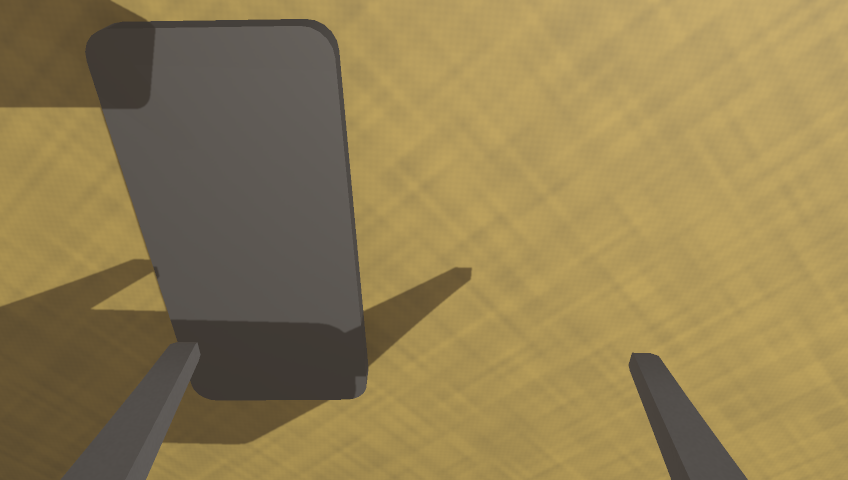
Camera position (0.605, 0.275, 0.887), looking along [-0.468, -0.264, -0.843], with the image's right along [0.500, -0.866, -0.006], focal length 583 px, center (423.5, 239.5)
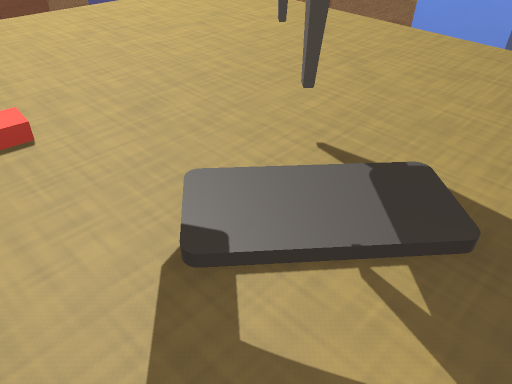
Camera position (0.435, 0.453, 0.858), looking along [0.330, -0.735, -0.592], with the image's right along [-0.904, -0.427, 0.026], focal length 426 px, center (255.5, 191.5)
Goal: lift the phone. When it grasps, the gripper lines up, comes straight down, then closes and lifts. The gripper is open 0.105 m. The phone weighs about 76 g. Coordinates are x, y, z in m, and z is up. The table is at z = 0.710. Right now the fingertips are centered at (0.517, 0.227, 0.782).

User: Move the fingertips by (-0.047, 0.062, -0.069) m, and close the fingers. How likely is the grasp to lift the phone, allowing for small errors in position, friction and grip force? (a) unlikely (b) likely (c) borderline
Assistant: c
